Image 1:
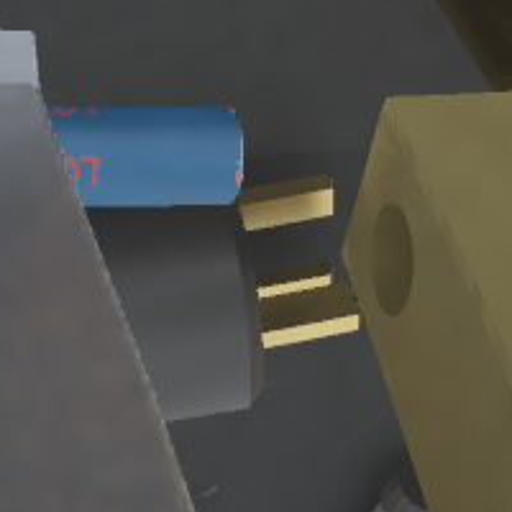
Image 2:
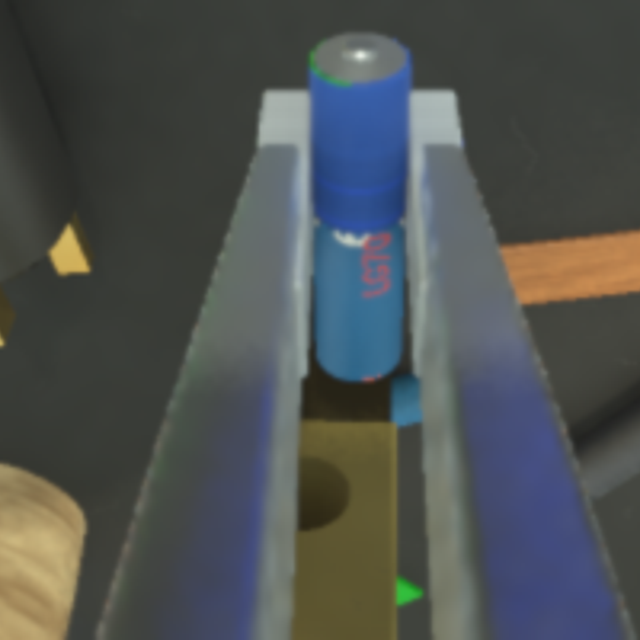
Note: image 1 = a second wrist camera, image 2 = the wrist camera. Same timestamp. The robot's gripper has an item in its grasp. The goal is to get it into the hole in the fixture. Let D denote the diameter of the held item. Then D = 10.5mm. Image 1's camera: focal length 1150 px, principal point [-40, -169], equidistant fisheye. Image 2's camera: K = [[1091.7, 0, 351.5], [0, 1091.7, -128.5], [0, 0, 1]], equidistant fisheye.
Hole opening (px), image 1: [391, 259]
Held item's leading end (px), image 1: [232, 155]
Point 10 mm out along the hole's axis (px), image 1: [302, 265]
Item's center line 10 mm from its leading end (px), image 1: [139, 156]
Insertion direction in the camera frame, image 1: [1.00, 0.02, 0.00]
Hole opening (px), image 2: [302, 492]
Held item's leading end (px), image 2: [358, 352]
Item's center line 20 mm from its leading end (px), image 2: [359, 234]
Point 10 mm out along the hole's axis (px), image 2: [299, 446]
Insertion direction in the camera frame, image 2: [0.00, 0.93, 0.37]
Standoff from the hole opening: 16.9 mm
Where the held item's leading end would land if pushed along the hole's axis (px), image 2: [358, 434]
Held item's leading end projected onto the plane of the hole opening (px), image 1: [379, 150]
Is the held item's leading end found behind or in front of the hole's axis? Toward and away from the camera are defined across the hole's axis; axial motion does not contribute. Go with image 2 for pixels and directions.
Behind
